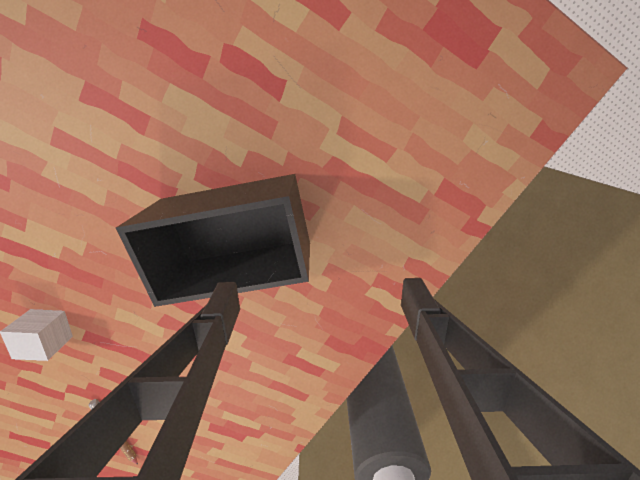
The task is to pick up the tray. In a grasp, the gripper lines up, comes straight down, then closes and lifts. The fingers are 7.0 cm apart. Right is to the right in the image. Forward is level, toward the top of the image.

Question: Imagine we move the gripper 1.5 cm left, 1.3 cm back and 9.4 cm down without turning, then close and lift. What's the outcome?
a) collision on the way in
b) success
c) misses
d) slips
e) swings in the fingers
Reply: b

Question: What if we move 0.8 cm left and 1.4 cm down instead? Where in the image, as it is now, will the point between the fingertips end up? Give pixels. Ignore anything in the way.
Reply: (303, 276)

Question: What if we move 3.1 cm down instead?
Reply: (318, 260)
